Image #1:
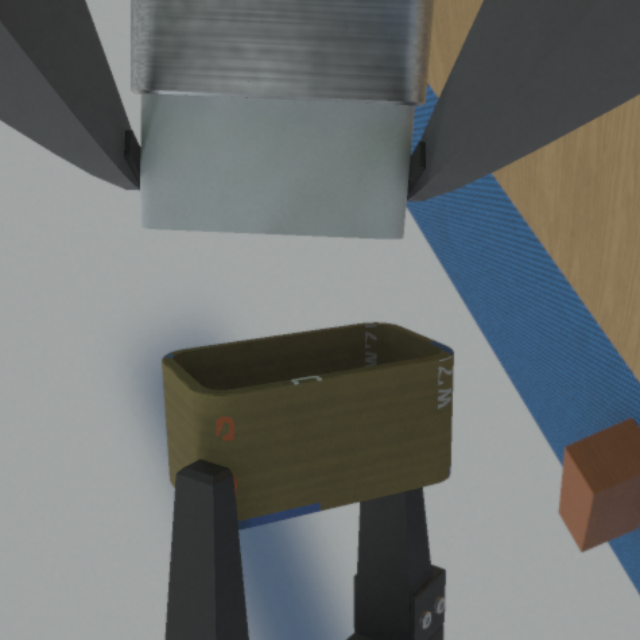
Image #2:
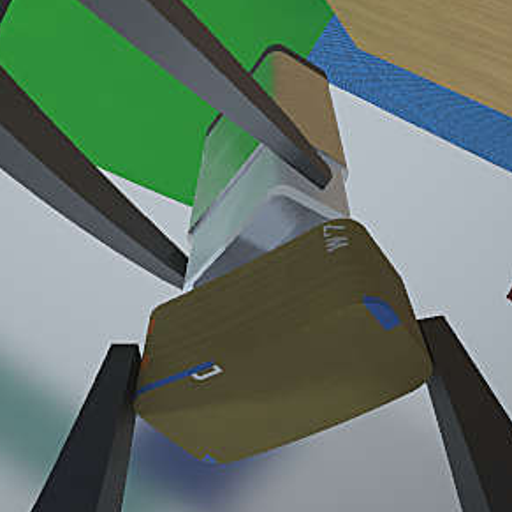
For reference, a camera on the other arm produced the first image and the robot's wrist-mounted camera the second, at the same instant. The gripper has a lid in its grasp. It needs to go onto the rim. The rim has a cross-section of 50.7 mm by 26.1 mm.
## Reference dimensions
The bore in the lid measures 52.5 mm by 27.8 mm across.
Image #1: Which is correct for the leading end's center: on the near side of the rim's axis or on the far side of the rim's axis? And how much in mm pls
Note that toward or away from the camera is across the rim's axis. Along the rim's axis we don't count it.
1.8 mm to the near side
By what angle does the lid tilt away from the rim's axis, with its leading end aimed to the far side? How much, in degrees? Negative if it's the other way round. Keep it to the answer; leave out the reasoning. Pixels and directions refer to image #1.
-0.5
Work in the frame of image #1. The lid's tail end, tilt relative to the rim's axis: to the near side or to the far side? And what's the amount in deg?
0.5° to the far side
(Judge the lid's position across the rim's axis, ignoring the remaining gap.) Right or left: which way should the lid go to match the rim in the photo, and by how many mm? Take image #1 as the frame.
Left, 8.6 mm
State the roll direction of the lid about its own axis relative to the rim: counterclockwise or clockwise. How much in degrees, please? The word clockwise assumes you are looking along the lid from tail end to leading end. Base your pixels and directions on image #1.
22.7° clockwise
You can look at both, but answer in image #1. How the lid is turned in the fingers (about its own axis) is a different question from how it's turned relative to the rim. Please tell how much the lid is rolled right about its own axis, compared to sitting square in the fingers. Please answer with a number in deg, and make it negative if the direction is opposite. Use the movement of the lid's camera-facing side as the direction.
-28.7
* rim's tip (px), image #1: [271, 225]
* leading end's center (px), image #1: [307, 353]
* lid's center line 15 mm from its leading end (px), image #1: [308, 420]
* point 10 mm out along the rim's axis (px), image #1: [269, 273]
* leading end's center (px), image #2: [275, 308]
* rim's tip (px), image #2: [264, 261]
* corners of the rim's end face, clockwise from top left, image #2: [278, 179], [358, 222], [251, 326], [178, 292]
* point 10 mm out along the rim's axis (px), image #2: [263, 286]
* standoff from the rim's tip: 26.2 mm
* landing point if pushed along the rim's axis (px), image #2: [275, 239]
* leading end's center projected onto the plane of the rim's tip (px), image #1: [314, 228]
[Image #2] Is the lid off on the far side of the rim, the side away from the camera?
No
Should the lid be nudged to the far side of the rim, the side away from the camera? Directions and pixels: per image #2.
Yes
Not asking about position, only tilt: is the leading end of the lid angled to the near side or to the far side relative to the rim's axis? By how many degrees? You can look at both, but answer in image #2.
3.4° to the far side
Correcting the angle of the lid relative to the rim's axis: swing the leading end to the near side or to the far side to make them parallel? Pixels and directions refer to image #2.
near side
